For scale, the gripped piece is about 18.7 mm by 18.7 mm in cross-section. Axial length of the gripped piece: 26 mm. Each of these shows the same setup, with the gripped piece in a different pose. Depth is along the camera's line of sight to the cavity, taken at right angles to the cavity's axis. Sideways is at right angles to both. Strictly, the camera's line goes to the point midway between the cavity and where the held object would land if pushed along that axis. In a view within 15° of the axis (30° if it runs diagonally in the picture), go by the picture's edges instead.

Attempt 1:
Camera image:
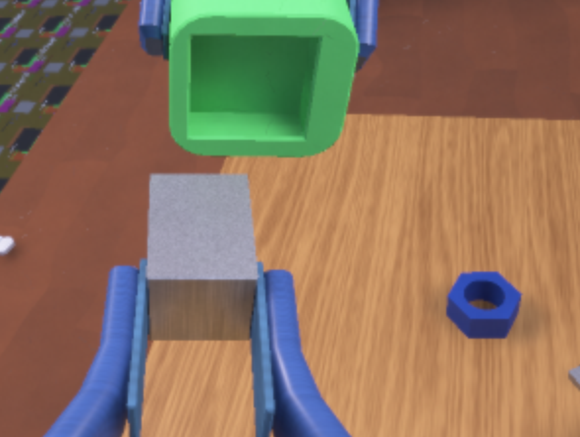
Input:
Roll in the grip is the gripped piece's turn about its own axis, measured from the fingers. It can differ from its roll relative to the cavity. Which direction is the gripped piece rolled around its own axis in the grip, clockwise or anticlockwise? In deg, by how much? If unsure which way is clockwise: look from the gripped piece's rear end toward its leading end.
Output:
0°
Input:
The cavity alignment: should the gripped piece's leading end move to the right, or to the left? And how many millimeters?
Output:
Right, 12.1 mm
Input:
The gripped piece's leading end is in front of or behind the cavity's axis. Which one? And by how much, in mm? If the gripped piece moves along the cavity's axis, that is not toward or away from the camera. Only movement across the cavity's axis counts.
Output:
Behind, 12.3 mm
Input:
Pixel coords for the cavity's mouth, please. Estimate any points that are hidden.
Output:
(250, 90)
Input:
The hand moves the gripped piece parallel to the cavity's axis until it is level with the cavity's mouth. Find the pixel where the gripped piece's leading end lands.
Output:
(197, 139)
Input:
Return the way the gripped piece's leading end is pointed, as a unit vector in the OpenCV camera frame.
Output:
[-0.01, -0.70, 0.72]

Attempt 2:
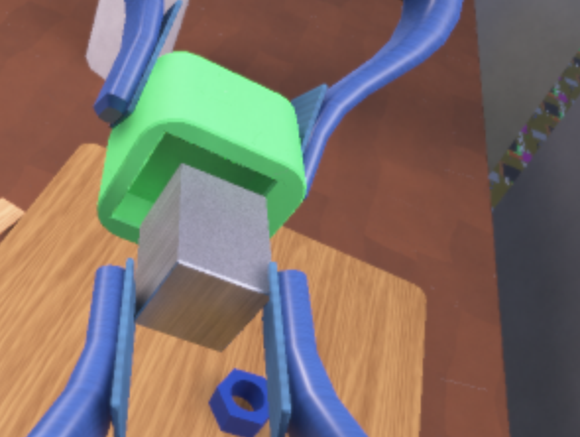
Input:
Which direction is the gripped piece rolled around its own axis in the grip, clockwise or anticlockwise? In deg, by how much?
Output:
Clockwise, 26°
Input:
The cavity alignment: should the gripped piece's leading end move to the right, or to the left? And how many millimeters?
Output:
Left, 2.1 mm
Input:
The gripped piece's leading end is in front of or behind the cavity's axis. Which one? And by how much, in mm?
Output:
In front, 3.7 mm
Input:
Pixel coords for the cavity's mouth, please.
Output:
(191, 199)
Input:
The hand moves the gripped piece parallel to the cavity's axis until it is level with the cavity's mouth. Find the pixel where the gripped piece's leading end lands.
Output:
(202, 186)
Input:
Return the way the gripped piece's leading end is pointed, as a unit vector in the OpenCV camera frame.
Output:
[0.02, -0.66, 0.75]

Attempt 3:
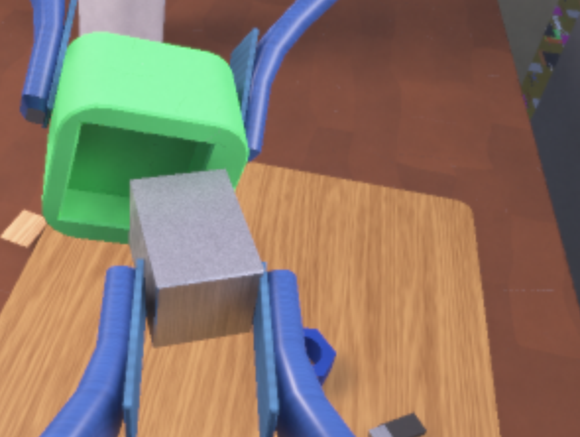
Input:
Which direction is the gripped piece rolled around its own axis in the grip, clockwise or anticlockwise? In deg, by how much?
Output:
Clockwise, 3°
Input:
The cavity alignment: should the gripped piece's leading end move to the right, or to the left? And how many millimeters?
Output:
Left, 8.1 mm
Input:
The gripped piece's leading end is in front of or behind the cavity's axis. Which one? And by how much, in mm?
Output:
Behind, 2.6 mm
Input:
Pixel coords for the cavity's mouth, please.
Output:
(133, 183)
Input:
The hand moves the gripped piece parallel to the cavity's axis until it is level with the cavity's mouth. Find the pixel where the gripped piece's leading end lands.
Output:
(173, 189)
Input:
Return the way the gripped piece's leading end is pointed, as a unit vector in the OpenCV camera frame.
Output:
[-0.23, -0.70, 0.68]

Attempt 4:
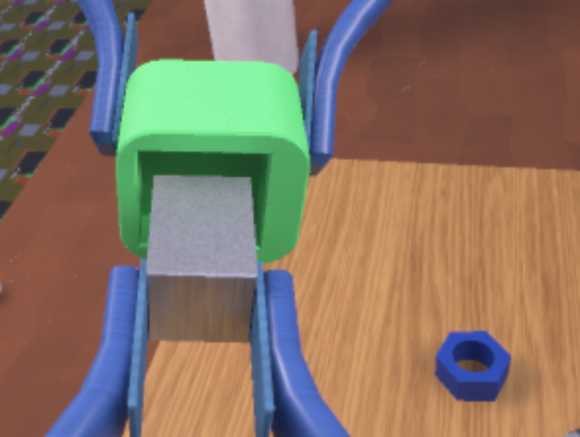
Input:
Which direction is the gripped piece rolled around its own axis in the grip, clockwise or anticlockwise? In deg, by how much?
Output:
0°
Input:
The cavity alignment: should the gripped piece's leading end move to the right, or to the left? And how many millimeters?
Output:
0.0 mm
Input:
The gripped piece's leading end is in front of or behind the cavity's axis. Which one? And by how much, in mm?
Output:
0.0 mm
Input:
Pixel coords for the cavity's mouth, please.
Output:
(200, 202)
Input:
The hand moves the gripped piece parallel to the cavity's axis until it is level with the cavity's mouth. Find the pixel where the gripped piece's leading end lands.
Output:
(200, 202)
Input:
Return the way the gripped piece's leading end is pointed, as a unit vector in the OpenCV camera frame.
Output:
[0.02, -0.66, 0.75]

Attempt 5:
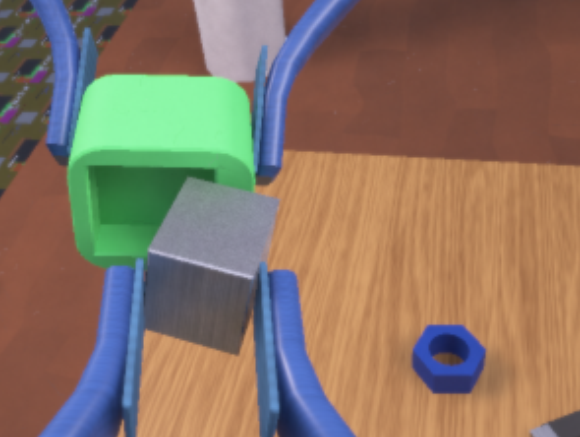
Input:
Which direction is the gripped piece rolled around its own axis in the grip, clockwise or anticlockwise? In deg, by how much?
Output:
Clockwise, 5°
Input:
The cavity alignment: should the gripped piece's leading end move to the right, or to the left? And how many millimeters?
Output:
Left, 15.8 mm
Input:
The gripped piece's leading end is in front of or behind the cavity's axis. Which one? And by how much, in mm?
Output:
In front, 2.3 mm
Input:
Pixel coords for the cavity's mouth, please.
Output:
(151, 214)
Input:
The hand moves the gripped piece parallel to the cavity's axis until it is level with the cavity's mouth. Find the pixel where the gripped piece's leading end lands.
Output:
(227, 208)
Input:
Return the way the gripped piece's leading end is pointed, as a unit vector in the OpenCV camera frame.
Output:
[0.28, -0.50, 0.82]

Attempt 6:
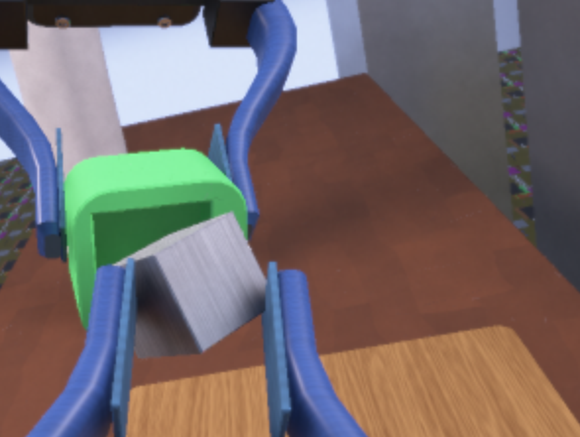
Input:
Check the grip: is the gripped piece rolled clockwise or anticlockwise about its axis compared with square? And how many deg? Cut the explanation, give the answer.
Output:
Anticlockwise, 32°
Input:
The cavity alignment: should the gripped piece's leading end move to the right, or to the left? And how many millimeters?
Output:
Right, 3.2 mm
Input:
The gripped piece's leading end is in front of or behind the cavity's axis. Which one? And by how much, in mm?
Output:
Behind, 1.4 mm
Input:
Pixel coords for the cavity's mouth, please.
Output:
(155, 263)
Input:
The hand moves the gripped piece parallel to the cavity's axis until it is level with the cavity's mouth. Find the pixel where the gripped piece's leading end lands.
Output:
(144, 275)
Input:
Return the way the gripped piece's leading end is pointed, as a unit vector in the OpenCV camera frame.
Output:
[-0.48, 0.23, 0.85]

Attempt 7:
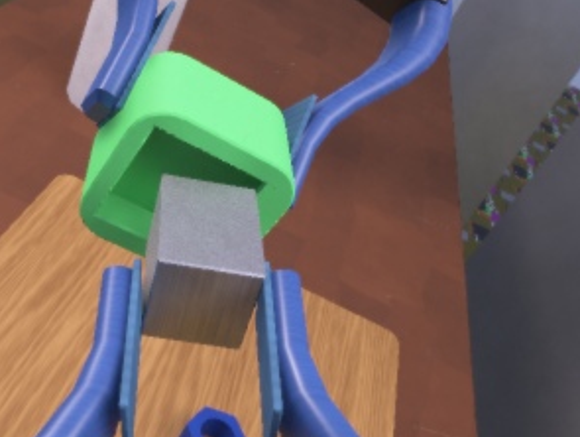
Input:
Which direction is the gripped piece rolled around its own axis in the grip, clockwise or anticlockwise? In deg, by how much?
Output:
Clockwise, 11°
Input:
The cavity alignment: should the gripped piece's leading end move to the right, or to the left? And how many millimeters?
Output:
Left, 4.5 mm
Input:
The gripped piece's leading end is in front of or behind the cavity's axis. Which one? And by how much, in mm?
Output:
Behind, 1.0 mm
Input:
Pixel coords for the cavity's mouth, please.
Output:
(178, 199)
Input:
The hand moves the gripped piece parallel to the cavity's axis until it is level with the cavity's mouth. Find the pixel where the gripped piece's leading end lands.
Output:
(199, 203)
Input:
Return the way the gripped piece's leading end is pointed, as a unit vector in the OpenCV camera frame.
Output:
[0.01, -0.58, 0.82]

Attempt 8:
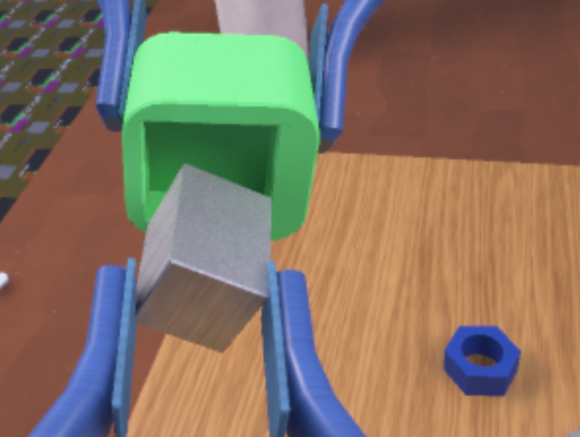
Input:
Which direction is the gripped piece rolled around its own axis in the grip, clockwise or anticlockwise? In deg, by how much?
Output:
Clockwise, 23°
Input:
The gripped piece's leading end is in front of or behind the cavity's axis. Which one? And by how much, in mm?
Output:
Behind, 5.6 mm
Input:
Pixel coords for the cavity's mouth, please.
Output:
(208, 176)
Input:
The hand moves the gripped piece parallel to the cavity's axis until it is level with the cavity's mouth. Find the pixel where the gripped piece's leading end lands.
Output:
(208, 196)
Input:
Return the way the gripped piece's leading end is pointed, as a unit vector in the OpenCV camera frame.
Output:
[0.09, -0.65, 0.75]
